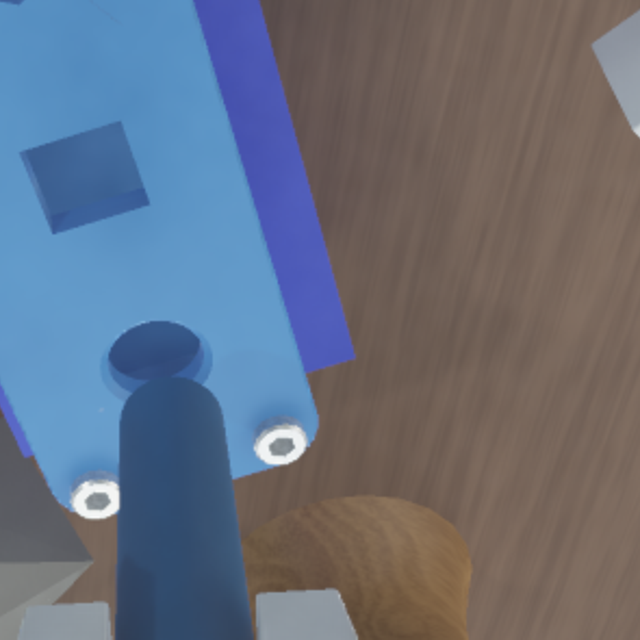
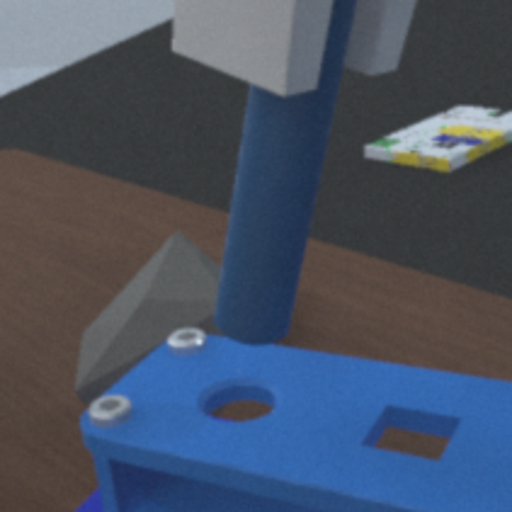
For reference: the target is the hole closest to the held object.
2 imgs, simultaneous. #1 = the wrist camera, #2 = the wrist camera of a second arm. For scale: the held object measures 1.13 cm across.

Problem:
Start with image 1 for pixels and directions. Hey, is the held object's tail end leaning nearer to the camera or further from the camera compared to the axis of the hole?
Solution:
Nearer
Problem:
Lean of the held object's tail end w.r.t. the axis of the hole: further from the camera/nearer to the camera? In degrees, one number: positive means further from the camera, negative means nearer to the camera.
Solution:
-14
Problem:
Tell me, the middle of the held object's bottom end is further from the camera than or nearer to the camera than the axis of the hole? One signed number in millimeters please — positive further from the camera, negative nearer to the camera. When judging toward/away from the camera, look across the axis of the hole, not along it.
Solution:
-3.9
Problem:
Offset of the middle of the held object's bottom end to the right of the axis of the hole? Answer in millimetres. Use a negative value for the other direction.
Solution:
+0.6
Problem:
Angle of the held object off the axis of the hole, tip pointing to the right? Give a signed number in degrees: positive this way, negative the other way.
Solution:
+4
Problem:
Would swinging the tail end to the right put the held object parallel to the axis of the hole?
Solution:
Yes
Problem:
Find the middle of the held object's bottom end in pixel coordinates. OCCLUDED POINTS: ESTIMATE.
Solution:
(171,418)
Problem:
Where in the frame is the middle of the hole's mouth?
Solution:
(156,364)
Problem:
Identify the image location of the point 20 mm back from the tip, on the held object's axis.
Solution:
(177,527)
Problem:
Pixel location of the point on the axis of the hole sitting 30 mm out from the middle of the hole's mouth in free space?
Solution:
(192,564)
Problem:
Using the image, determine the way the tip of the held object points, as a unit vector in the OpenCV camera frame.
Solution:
[-0.01, -0.27, 0.96]
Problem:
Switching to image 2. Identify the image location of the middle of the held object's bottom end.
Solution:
(250,328)
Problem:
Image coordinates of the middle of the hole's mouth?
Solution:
(239,398)
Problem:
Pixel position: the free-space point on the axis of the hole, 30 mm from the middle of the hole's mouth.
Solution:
(220,220)
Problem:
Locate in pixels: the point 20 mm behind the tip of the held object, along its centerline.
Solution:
(272,206)
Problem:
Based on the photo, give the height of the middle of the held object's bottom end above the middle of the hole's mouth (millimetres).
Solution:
13.6
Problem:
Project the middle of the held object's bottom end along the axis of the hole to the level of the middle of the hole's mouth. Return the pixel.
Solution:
(258,406)
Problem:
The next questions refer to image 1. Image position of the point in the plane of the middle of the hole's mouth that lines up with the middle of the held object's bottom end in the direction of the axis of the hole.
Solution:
(156,338)
